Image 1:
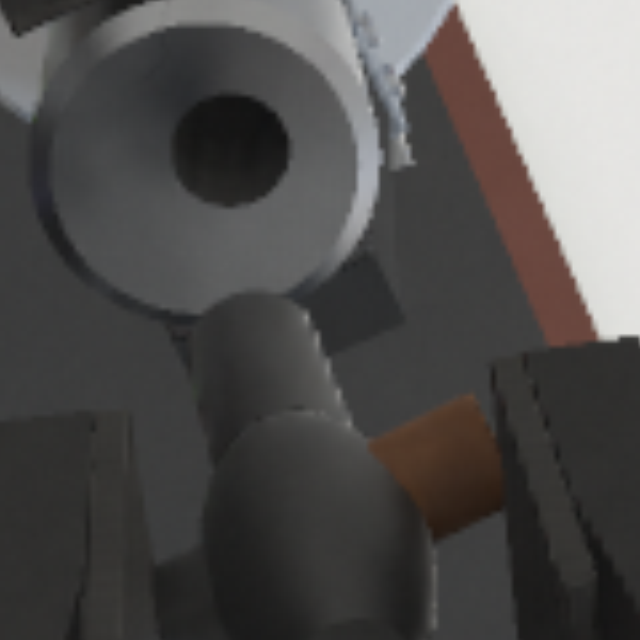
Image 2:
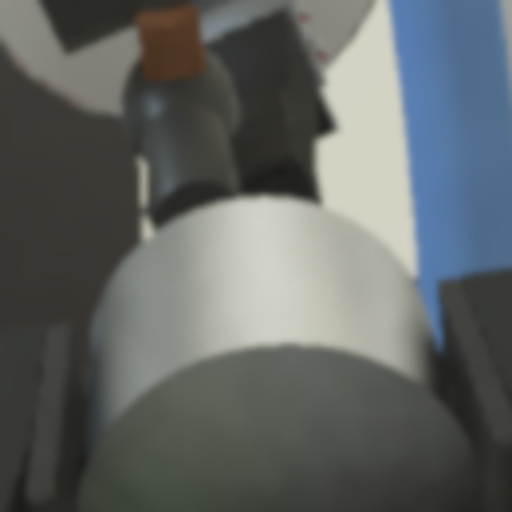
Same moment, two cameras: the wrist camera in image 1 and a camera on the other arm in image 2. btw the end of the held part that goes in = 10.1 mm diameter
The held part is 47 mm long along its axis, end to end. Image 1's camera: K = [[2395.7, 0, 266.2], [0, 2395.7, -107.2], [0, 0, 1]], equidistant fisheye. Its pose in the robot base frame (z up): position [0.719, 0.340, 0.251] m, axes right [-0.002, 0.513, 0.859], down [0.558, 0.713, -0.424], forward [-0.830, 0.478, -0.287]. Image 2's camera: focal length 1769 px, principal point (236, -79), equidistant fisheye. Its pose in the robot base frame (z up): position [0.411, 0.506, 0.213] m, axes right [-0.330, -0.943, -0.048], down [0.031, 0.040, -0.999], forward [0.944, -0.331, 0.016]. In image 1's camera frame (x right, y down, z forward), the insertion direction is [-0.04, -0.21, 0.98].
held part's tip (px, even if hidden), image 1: (251, 350)
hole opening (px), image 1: (230, 150)
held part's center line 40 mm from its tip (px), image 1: (334, 612)
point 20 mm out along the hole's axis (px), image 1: (236, 231)
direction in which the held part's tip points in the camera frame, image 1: [-0.13, -0.22, 0.97]
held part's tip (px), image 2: (198, 221)
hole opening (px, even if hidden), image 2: (264, 318)
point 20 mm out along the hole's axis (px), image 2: (253, 236)
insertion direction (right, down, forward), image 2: [0.04, 0.20, -0.98]
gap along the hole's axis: 3.02 cm
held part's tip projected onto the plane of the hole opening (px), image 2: (205, 341)
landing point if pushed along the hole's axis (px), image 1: (240, 213)
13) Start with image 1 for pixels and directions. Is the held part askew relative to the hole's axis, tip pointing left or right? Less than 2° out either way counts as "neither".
left
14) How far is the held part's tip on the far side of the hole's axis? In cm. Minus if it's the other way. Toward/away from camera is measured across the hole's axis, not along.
0.58
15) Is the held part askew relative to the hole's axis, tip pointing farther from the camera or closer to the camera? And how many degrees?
closer, 1°
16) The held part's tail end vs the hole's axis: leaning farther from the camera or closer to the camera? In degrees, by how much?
farther, 1°
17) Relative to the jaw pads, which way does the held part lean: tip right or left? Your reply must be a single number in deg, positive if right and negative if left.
-5
